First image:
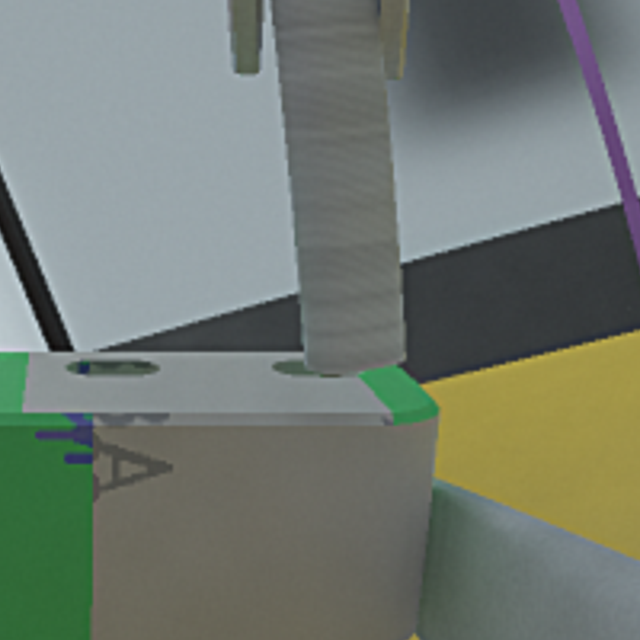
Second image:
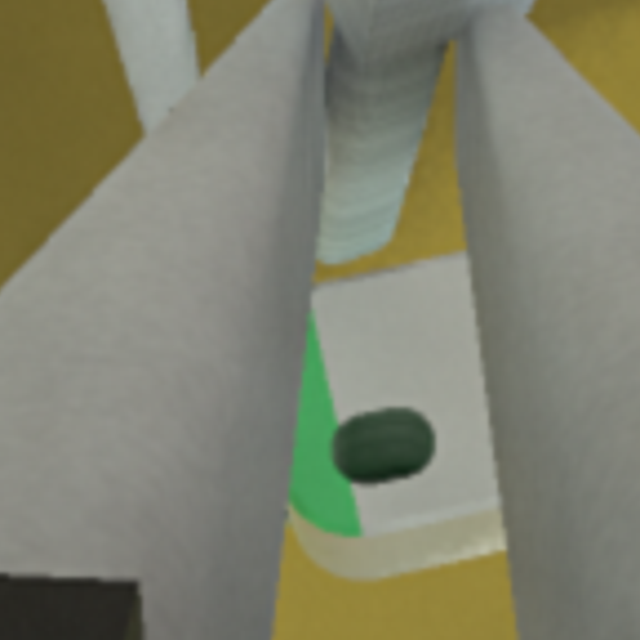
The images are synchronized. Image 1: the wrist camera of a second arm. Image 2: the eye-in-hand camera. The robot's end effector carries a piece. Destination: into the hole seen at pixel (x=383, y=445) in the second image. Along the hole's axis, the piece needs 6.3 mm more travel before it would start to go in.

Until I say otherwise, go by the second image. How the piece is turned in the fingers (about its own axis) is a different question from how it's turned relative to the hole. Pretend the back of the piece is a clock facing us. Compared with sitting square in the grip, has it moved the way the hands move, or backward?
It has moved backward, 24.4°.
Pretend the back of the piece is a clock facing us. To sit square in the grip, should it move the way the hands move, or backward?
It should move the way the hands move, 24.4°.
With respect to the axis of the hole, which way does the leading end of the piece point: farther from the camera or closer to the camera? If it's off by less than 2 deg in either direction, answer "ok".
ok
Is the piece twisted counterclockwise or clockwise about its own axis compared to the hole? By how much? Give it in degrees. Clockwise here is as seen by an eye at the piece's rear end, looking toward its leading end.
11.9 deg counterclockwise
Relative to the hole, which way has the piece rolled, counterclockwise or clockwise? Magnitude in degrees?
11.9 deg counterclockwise
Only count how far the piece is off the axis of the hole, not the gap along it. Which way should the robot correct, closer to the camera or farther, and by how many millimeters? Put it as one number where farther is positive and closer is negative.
-22.1 mm
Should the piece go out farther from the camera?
No
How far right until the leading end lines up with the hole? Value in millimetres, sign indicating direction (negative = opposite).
+2.1
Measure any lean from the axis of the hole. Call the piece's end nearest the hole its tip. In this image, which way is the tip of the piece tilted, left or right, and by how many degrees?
Left, 7.1 degrees
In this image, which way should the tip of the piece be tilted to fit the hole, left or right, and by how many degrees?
Right, 7.1 degrees
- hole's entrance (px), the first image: (317,368)
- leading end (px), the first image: (355,361)
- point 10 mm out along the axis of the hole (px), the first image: (321,283)
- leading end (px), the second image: (347,227)
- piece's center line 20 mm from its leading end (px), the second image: (366,142)
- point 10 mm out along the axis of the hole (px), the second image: (381,420)
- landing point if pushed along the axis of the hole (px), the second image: (348,248)
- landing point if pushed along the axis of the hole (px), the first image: (351,423)
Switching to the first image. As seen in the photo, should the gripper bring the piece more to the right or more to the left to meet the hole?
It should bring it more to the left.
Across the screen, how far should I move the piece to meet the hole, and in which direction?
4.0 mm to the left
